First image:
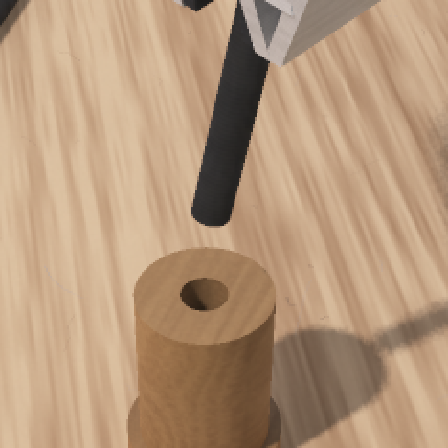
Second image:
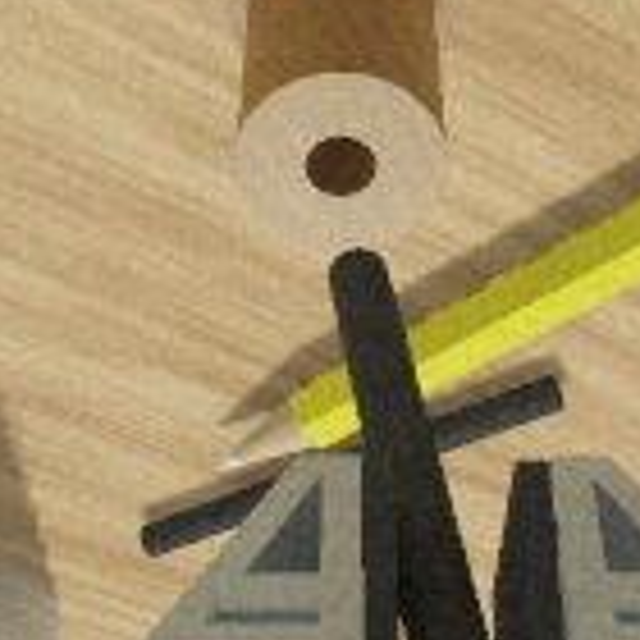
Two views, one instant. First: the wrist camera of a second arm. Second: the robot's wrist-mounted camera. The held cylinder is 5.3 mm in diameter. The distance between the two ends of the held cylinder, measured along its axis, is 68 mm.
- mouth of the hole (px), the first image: x=204, y=294
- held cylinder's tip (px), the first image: x=210, y=213
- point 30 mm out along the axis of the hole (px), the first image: x=204, y=115
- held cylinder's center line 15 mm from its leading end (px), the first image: x=232, y=120
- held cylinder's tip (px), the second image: x=357, y=274
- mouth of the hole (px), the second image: x=341, y=166
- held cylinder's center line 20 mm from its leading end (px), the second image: x=392, y=413
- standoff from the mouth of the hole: 15.5 mm
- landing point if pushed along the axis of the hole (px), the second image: x=356, y=168
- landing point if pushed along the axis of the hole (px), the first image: x=210, y=300

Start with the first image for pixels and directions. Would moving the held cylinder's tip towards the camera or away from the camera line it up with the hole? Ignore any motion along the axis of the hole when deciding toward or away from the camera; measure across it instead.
away

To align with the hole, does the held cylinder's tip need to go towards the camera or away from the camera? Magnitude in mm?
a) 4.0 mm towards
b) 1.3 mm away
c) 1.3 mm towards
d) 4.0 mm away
b

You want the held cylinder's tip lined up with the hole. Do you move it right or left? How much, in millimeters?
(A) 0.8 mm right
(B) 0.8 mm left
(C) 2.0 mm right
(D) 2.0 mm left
B

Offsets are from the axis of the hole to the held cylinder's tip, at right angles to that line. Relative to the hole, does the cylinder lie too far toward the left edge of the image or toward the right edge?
It lies too far toward the right edge.

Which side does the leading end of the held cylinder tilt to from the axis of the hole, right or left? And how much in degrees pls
10 degrees left

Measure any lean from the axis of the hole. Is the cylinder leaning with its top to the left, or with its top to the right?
Top to the right
